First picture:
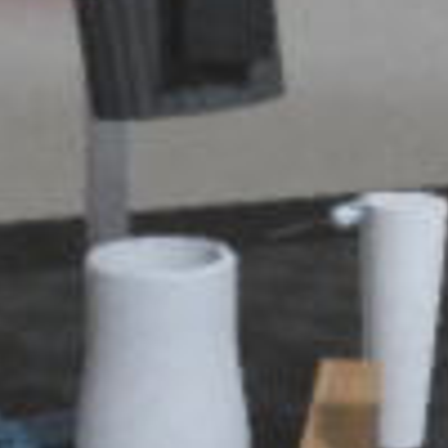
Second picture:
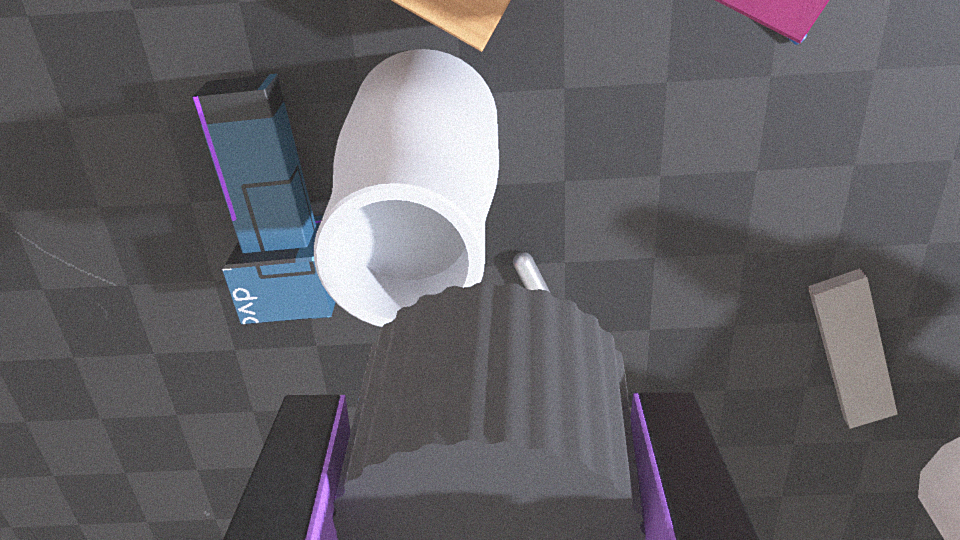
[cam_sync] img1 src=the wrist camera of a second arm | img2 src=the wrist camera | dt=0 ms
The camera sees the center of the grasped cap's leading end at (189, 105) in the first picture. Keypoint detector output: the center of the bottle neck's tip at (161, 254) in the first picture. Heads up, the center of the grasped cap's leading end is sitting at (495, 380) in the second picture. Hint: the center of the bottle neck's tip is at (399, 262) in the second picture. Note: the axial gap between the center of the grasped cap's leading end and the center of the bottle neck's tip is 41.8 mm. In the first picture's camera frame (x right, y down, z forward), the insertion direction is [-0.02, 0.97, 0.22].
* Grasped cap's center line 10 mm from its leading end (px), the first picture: (183, 62)
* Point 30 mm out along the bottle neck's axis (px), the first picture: (160, 141)
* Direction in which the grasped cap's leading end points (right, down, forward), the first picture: [0.11, 0.97, 0.23]
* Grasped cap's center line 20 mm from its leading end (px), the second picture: (490, 473)
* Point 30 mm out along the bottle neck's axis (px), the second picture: (383, 343)
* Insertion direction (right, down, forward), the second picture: [0.00, -0.53, 0.85]
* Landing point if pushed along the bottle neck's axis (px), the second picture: (493, 260)
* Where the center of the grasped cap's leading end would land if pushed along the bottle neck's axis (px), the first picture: (189, 275)

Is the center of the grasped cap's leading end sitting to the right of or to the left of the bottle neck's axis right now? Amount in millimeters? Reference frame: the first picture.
7.1 mm right

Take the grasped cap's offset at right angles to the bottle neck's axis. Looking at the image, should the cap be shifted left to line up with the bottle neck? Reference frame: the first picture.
Yes

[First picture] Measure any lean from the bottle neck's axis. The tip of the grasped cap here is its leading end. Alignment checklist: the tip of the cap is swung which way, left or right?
right

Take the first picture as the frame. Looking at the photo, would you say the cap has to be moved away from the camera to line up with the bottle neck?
Yes

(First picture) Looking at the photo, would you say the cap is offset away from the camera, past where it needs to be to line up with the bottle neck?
No
